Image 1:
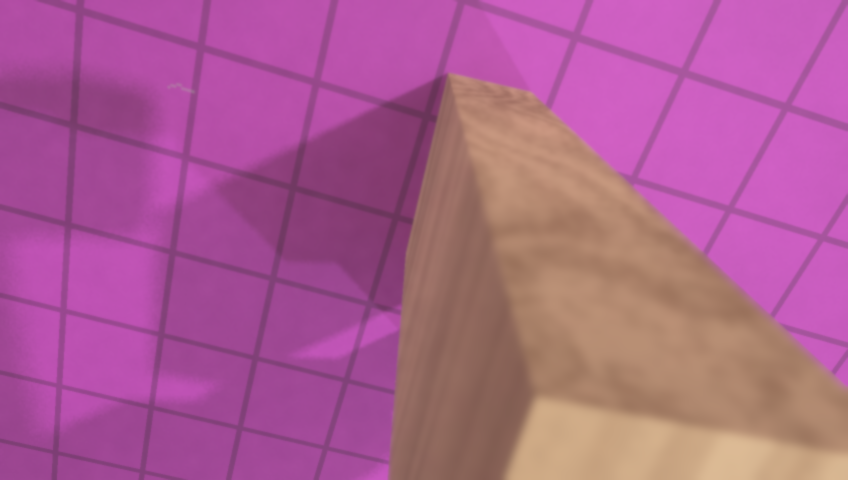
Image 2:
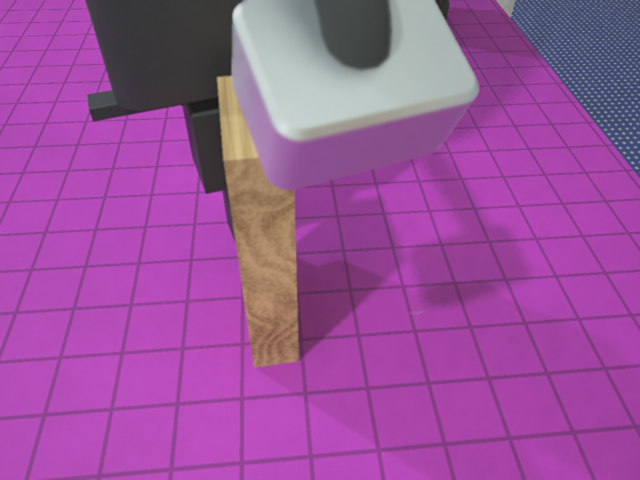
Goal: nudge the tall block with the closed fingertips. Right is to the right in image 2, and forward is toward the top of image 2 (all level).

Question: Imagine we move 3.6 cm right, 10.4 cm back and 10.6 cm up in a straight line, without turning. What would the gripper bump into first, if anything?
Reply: The tall block
